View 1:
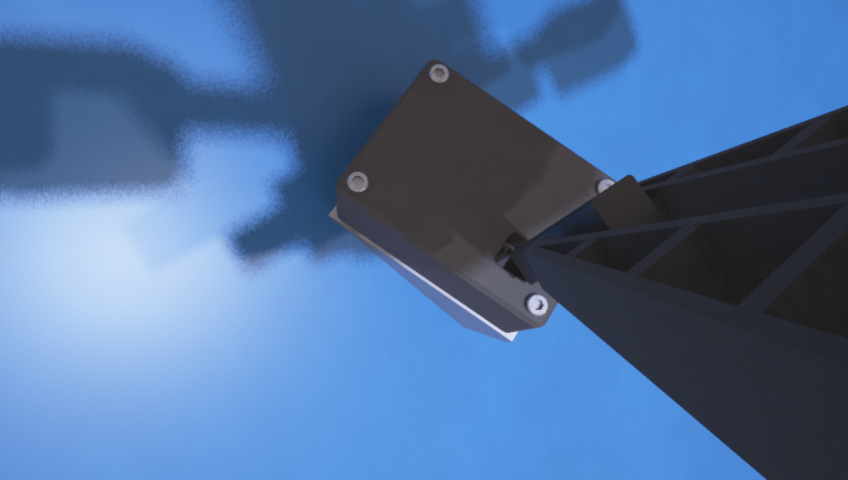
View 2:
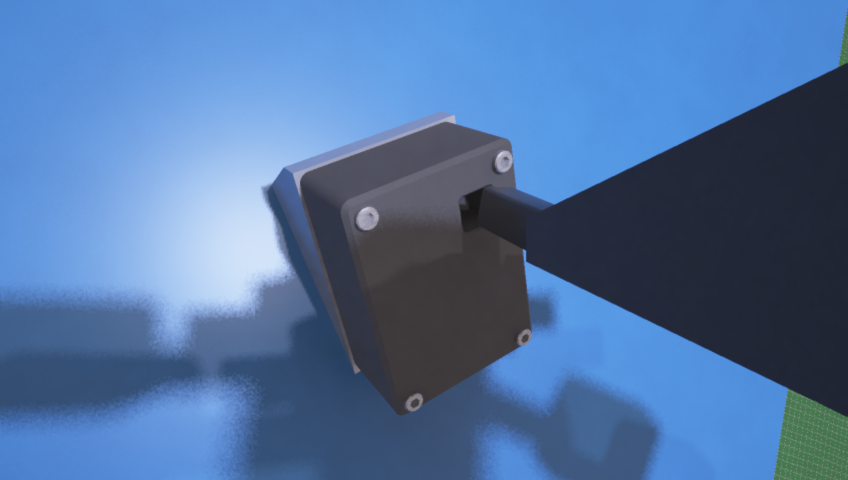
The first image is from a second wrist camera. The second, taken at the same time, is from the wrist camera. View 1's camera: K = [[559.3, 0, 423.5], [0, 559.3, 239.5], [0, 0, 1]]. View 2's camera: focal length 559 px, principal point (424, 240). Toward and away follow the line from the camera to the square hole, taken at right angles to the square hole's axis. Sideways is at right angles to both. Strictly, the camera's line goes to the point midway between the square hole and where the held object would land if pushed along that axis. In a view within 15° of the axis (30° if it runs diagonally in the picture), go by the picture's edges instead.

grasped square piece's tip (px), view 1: (534, 259)
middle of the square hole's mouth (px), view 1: (519, 255)
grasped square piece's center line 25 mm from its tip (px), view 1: (571, 239)
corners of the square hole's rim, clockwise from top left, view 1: (513, 229), (545, 251), (526, 282), (493, 260)
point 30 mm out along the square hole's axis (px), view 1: (558, 232)
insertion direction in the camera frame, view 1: [-0.14, 0.21, 0.97]
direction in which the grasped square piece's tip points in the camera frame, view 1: [-0.15, 0.22, 0.96]
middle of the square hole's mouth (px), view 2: (478, 210)
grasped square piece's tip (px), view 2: (495, 206)
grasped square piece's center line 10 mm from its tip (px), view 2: (519, 217)
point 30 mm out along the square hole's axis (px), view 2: (553, 245)
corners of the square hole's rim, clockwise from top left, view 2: (459, 199), (491, 184), (496, 220), (465, 235)
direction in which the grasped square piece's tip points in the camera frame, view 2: [-0.50, -0.33, 0.80]
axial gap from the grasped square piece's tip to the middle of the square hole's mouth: 7 mm
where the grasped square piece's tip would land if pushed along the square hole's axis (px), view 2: (479, 199)
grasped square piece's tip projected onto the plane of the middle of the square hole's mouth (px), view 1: (526, 264)
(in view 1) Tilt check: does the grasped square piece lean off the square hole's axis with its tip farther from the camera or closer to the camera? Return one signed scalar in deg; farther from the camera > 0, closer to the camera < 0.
-1
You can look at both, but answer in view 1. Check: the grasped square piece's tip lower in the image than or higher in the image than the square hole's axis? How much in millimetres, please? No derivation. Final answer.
3 mm lower
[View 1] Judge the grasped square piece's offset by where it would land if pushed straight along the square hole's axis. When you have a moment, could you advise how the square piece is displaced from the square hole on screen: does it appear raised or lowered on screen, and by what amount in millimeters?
Lowered, 3 mm
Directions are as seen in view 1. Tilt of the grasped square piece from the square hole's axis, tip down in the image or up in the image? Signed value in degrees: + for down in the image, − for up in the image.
0
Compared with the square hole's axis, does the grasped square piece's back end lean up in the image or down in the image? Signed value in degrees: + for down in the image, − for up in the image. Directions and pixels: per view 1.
0
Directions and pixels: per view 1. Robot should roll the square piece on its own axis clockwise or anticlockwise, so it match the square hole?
anticlockwise
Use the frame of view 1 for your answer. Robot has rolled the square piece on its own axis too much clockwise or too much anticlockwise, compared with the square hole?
clockwise
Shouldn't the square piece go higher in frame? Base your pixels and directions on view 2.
No
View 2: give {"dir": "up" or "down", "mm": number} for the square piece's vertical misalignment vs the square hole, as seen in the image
{"dir": "up", "mm": 3}
